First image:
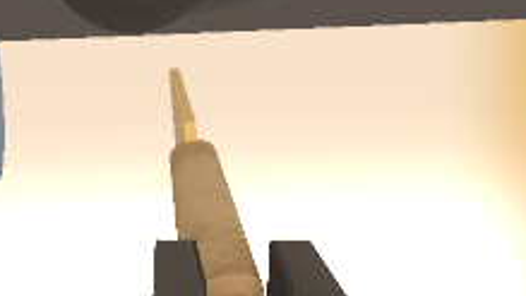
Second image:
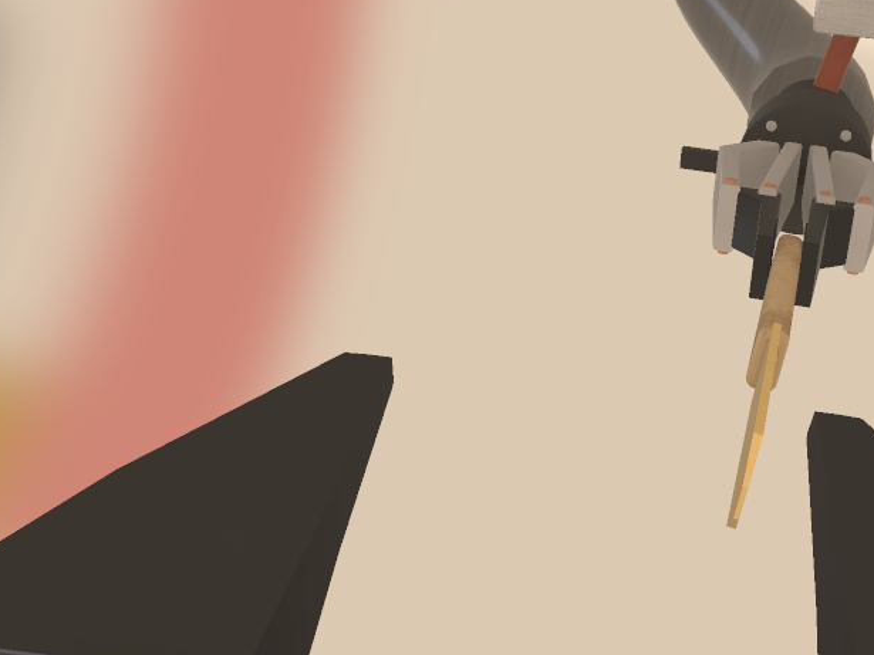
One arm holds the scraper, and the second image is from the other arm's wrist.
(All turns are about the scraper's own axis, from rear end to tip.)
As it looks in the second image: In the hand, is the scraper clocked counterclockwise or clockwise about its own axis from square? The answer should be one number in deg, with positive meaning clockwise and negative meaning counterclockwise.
+7
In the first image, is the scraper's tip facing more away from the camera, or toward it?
away
